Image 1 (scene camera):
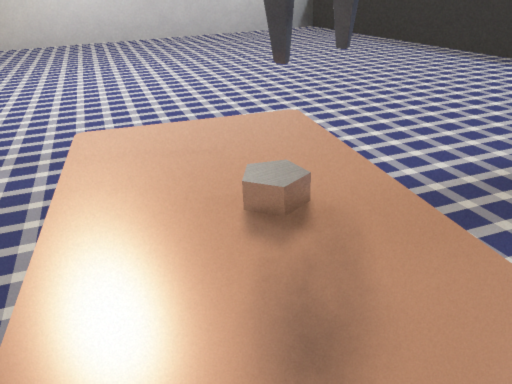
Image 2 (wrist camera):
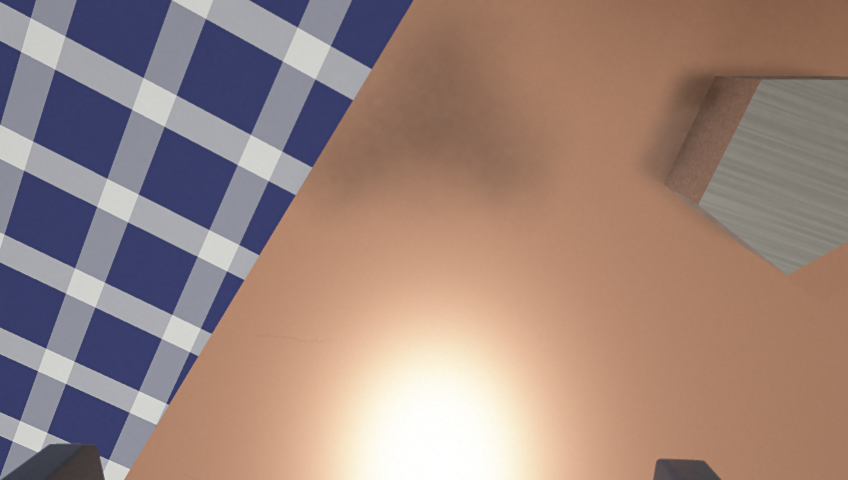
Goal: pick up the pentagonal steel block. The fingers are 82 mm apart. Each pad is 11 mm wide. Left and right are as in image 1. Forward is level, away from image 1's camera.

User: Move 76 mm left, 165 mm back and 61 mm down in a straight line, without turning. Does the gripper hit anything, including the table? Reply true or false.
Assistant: false
